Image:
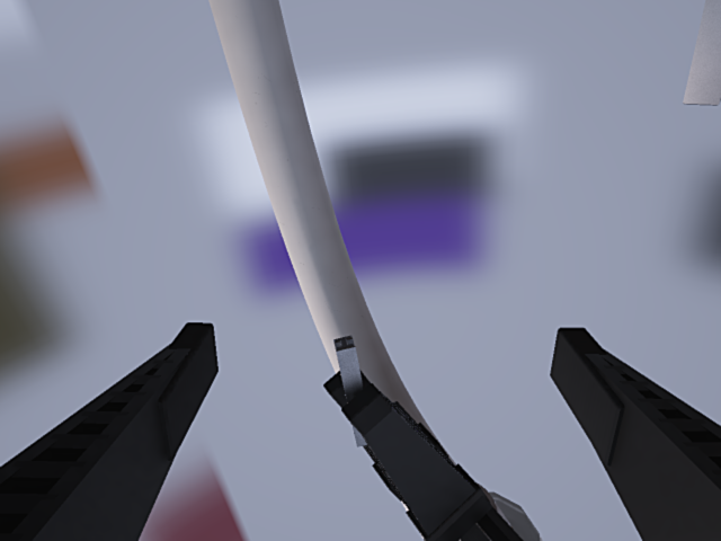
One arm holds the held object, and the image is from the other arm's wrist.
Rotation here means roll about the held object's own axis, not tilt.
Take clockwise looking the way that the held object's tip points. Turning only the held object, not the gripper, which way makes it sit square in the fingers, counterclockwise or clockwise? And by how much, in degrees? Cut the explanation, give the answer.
Clockwise, 17.9 degrees
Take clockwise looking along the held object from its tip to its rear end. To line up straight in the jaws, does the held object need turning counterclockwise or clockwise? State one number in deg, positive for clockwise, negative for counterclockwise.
-17.9
